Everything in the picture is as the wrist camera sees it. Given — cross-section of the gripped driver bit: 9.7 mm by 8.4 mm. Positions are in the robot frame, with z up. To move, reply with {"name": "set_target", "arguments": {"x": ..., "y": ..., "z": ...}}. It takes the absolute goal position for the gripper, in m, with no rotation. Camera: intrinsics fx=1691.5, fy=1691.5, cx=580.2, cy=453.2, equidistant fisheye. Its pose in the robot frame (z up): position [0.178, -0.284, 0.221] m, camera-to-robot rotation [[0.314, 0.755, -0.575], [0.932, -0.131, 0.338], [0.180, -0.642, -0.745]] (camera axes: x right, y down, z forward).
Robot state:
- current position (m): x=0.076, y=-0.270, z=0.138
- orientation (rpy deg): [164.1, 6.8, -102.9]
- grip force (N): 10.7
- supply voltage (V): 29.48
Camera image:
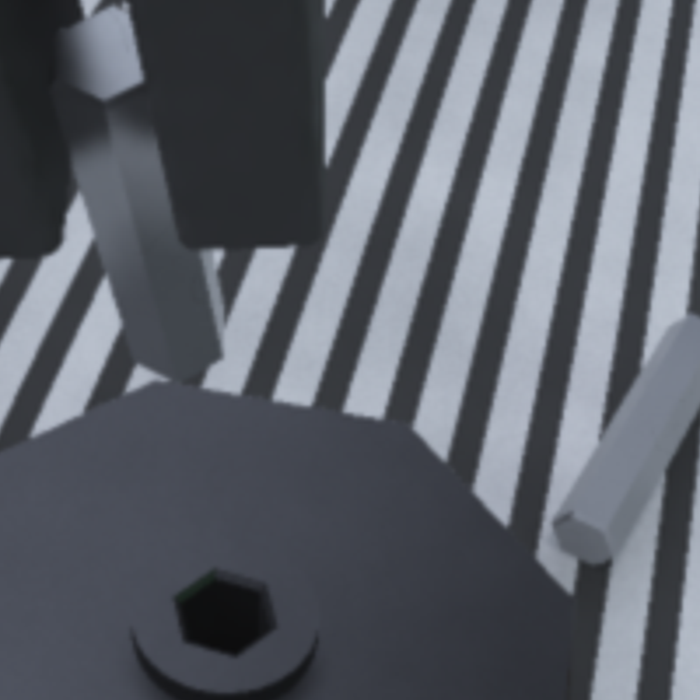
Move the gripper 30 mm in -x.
{"name": "set_target", "arguments": {"x": 0.046, "y": -0.270, "z": 0.138}}
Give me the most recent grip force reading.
10.7 N
